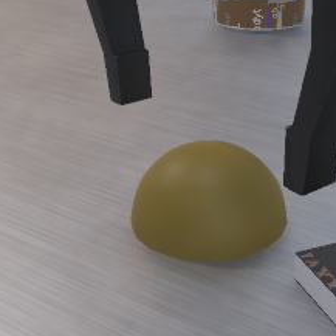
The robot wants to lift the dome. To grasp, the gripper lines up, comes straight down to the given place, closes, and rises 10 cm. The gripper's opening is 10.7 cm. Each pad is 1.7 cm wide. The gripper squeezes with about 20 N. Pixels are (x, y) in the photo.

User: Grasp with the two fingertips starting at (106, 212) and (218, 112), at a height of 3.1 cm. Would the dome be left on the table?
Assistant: Yes.
